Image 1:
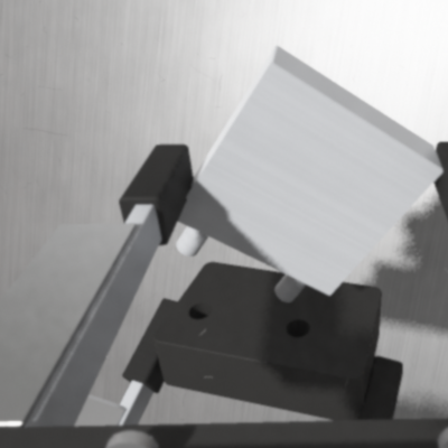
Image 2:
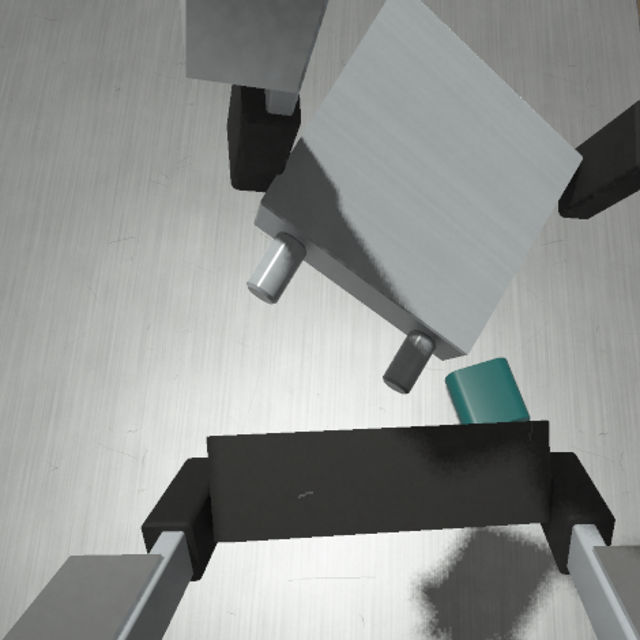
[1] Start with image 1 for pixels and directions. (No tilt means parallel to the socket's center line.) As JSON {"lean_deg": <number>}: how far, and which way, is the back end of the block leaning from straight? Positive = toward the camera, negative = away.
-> {"lean_deg": 11}

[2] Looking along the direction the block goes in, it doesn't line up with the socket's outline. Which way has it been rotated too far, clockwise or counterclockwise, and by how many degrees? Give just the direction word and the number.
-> counterclockwise 14

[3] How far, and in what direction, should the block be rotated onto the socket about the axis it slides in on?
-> 14 degrees clockwise

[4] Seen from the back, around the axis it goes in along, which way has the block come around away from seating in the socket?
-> Counterclockwise

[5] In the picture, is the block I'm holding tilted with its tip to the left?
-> Yes

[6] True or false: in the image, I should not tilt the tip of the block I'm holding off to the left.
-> True

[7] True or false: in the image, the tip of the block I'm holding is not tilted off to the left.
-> False

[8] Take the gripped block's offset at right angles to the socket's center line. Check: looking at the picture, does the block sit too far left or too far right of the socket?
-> Too far left

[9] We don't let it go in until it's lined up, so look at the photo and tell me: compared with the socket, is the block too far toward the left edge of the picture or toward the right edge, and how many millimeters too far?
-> Toward the left edge, 1.7 mm

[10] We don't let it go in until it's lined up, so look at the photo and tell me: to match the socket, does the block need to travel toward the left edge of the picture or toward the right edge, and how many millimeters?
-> Toward the right edge, 1.7 mm

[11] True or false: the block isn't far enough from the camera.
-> False

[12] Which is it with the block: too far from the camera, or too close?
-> Too far from the camera, 1.6 mm.

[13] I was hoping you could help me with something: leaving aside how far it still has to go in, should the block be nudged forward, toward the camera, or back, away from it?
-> forward
